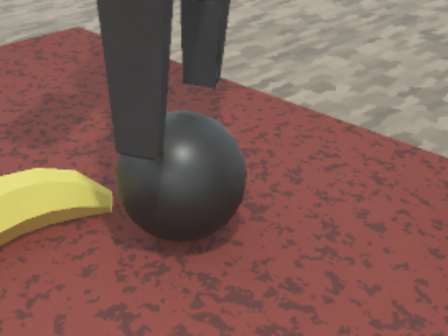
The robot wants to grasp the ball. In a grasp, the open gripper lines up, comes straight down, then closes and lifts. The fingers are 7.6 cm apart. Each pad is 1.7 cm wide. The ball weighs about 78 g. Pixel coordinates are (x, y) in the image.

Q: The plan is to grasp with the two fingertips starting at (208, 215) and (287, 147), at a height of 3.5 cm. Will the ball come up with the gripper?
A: No.
